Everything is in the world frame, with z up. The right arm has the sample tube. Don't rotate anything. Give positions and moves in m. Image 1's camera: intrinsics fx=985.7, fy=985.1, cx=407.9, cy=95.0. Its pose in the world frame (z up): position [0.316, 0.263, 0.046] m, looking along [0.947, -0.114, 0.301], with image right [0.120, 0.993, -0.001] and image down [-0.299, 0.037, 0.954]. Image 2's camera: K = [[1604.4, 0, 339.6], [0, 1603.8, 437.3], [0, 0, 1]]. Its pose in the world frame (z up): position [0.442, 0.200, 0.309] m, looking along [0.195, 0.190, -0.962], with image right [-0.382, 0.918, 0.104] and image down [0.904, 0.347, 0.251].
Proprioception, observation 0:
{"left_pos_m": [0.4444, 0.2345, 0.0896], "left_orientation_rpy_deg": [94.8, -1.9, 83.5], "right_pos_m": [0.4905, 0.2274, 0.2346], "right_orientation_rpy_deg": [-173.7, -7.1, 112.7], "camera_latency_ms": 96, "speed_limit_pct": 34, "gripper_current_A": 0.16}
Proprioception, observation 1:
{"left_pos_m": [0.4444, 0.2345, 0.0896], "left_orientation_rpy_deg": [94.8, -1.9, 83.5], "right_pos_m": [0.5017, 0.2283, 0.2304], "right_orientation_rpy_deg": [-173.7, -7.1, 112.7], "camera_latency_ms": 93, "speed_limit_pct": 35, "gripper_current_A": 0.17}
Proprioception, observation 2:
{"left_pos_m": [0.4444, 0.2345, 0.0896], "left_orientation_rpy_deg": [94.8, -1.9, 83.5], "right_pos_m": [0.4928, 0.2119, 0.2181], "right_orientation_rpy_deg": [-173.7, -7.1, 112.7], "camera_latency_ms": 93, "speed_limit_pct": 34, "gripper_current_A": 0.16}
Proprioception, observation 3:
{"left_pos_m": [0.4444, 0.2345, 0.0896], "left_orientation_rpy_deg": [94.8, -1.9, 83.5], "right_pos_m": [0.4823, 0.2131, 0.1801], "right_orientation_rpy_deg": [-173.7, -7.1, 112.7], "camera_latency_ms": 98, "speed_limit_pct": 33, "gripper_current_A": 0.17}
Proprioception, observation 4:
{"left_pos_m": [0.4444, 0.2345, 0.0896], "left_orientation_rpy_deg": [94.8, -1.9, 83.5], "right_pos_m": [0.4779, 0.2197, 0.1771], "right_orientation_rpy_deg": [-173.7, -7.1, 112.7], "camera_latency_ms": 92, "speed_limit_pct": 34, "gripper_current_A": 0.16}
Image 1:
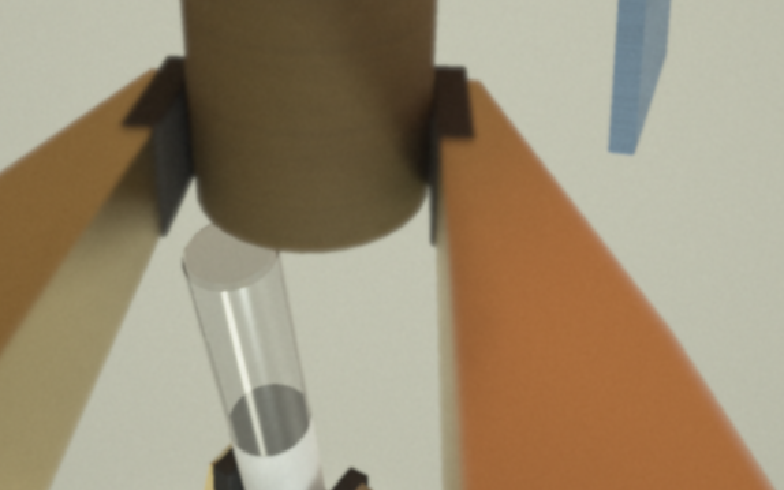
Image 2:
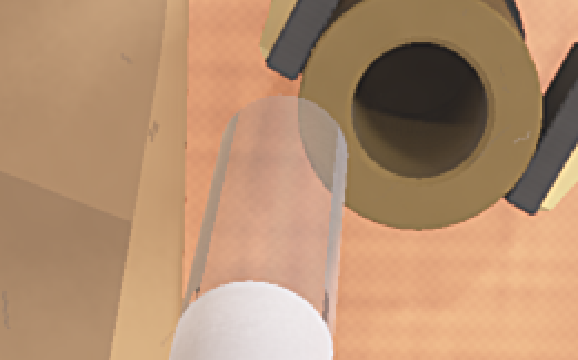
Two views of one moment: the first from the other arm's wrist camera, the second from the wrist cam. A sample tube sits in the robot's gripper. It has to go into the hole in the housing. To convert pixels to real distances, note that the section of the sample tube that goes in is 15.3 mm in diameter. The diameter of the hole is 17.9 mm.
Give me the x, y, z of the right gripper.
[0.4779, 0.2197, 0.1771]

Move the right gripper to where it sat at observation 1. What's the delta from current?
[0.0238, 0.0086, 0.0533]

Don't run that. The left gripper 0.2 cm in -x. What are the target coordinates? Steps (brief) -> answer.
Now at [0.4444, 0.2345, 0.0896]
Move by [-0.0020, 0.0000, 0.0000]
x: 0.4444 - 0.0020 = 0.4424
y: 0.2345 + 0.0000 = 0.2345
z: 0.0896 + 0.0000 = 0.0896
Answer: [0.4424, 0.2345, 0.0896]

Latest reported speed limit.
34%
